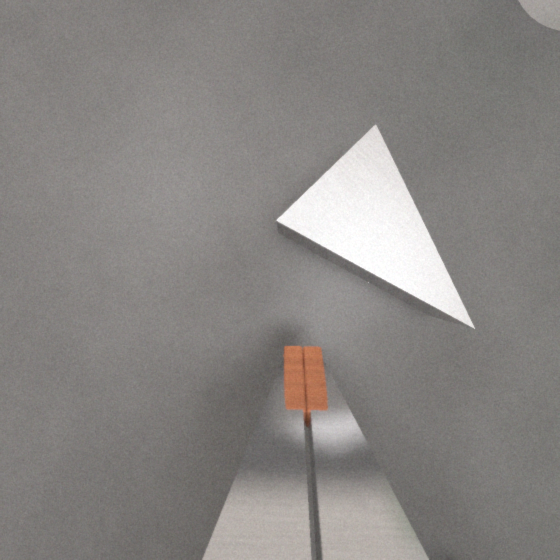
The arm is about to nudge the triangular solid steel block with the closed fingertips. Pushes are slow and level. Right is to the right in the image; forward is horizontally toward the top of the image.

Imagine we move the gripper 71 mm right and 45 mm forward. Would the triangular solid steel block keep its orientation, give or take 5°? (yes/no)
no

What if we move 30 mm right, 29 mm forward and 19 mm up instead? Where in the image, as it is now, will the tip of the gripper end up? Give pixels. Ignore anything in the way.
[381, 296]

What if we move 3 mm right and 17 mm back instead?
[308, 389]
